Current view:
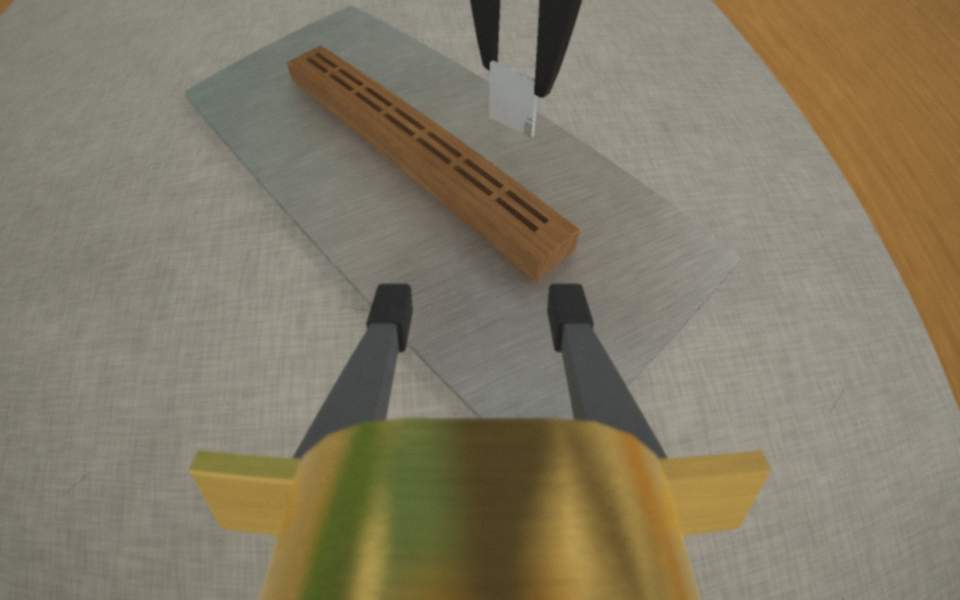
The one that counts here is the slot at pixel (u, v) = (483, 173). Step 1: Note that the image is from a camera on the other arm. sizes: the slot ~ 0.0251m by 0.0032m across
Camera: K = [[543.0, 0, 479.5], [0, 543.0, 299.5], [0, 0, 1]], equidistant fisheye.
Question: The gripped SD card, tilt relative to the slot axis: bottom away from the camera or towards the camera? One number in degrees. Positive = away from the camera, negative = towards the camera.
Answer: 0
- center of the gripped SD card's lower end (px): [511, 126]
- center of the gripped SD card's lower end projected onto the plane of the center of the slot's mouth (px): [509, 153]
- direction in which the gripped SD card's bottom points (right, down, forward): [0.00, 0.52, 0.85]
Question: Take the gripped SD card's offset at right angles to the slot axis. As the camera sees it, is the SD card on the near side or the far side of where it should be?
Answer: the far side
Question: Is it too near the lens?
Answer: No
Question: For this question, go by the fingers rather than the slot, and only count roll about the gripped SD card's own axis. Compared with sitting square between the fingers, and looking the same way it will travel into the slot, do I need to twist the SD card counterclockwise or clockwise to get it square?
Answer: clockwise
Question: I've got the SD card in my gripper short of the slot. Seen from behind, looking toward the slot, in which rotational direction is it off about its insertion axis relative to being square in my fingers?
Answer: Counter-clockwise
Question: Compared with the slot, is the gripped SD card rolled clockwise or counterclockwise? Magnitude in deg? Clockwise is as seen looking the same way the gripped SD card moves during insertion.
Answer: 10° counterclockwise
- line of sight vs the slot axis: 45°
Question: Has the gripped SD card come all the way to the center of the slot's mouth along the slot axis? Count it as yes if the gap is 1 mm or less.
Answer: no
